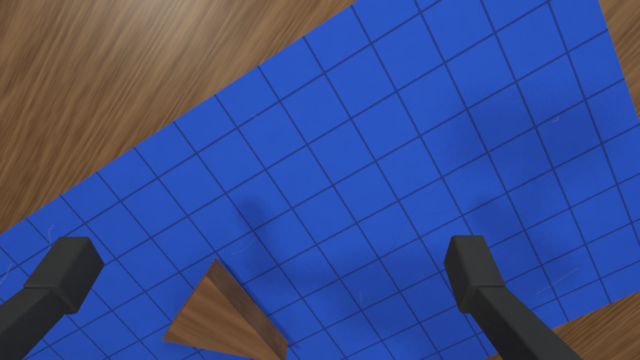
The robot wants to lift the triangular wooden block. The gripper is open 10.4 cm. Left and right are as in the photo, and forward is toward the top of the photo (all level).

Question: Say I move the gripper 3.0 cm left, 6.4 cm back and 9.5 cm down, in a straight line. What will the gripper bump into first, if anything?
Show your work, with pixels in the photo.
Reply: Path of the gripper's tip: (271, 250) to (246, 267)
Height above the table: 7.9 cm to -1.5 cm
After 9.7 cm, a finger hits the table at (358, 273).
Answer: The table

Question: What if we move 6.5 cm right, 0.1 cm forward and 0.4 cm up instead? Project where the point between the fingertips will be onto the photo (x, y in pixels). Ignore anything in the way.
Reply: (497, 252)

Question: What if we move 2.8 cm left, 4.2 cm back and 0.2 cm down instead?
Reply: (193, 356)
